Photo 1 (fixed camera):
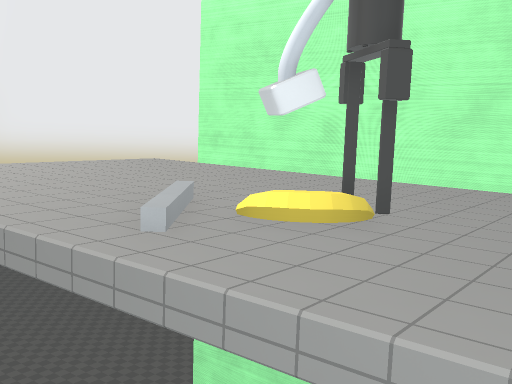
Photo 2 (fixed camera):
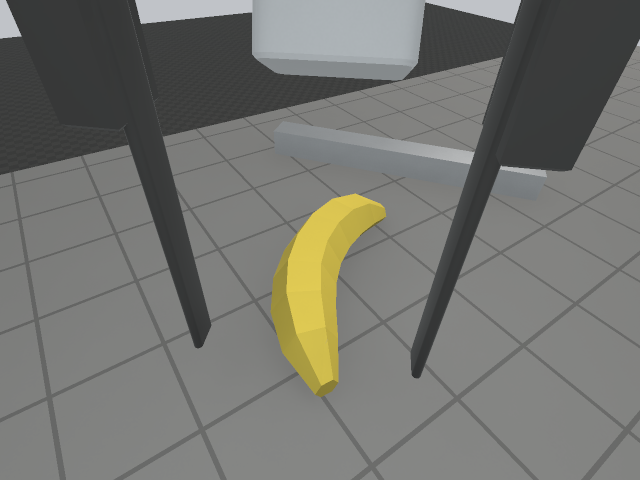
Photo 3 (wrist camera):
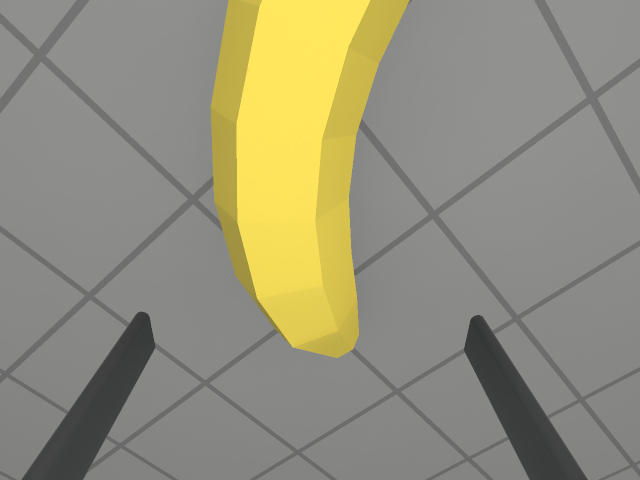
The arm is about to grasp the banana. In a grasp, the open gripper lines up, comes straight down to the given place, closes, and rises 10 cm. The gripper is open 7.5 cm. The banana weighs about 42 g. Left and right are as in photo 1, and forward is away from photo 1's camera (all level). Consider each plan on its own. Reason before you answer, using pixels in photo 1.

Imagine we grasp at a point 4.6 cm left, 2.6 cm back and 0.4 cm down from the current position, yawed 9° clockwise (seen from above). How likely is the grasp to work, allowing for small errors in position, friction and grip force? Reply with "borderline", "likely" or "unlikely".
Open fingertips: (305, 205) and (317, 221)
Their height above the table: 0.9 cm
Way in: clear.
The fingers overlap it by 1.5 cm from their tips.
Width at the pads: 2.7 cm
Once gripped, the pads press on it head-on.
Weight: about 42 g
Center of mass: (307, 206), 0.5 cm horizontally from the middle of where it's gripped
The pads can hold that.
Answer: likely

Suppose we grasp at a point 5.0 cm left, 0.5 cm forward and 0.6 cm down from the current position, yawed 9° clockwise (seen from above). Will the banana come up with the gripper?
Open fingertips: (297, 203) and (307, 217)
Their height above the table: 0.6 cm
Way in: clear.
The fingers overlap it by 1.8 cm from their tips.
Width at the pads: 2.7 cm
Once gripped, the pads press on it head-on.
Weight: about 42 g
Center of mass: (307, 206), 0.6 cm horizontally from the middle of where it's gripped
The pads can hold that.
Answer: Yes

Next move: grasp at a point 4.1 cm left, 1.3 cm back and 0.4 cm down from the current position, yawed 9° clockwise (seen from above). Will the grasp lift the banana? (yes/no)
Open fingertips: (309, 203) and (321, 219)
Their height above the table: 0.9 cm
Way in: clear.
The fingers overlap it by 1.5 cm from their tips.
Width at the pads: 2.7 cm
Once gripped, the pads press on it about 5° from head-on.
Weight: about 42 g
Center of mass: (307, 206), 0.6 cm horizontally from the middle of where it's gripped
The pads can hold that.
Answer: yes
